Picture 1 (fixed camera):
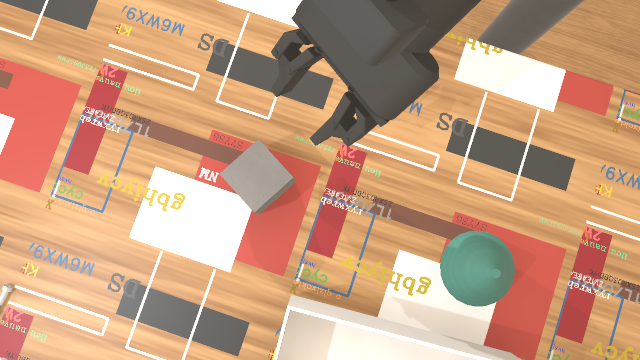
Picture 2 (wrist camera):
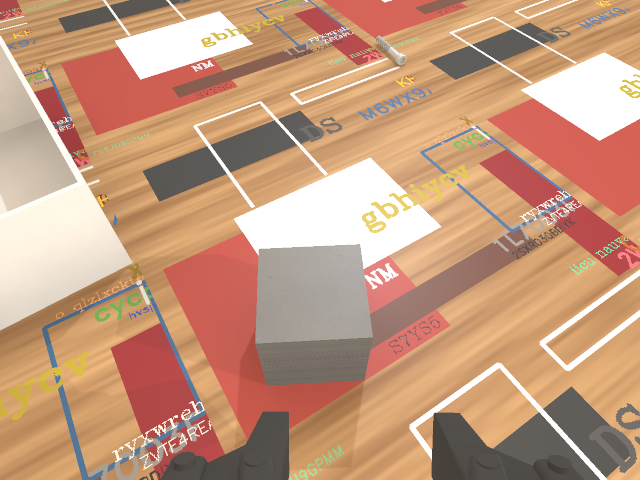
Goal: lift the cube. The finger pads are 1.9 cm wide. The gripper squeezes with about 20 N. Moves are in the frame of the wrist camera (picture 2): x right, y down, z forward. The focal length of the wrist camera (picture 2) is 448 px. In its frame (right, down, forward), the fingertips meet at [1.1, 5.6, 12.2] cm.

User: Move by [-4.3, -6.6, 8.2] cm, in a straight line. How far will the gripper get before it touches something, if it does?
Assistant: About 4.0 cm
